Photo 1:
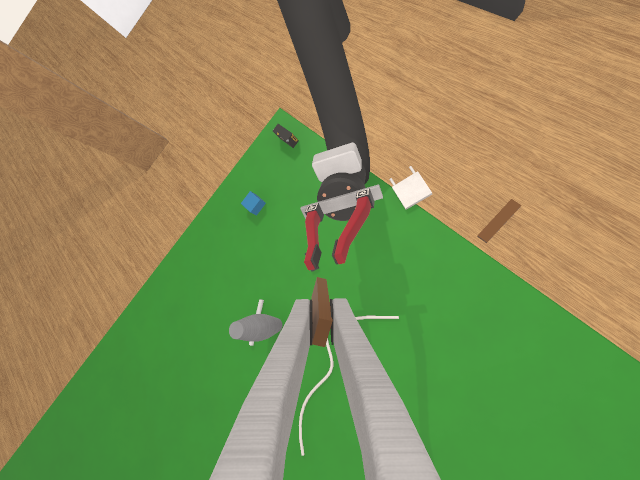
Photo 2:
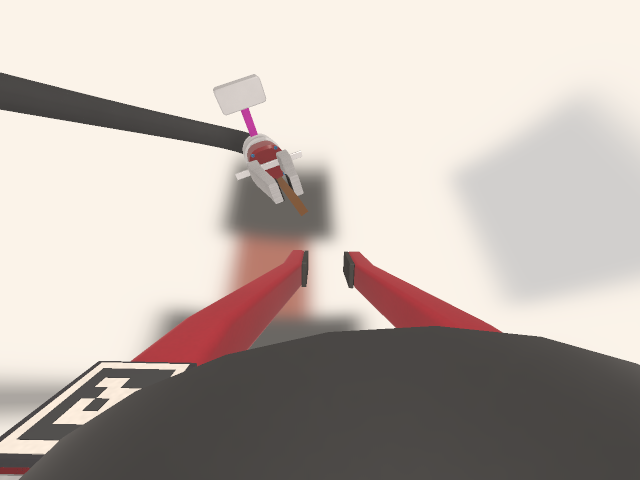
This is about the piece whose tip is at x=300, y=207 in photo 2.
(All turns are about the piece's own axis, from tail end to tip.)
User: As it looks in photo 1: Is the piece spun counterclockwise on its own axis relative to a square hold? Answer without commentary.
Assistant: no
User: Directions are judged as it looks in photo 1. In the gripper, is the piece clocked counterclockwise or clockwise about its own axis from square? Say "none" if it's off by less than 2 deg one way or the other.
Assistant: clockwise
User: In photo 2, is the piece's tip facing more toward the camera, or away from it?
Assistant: toward
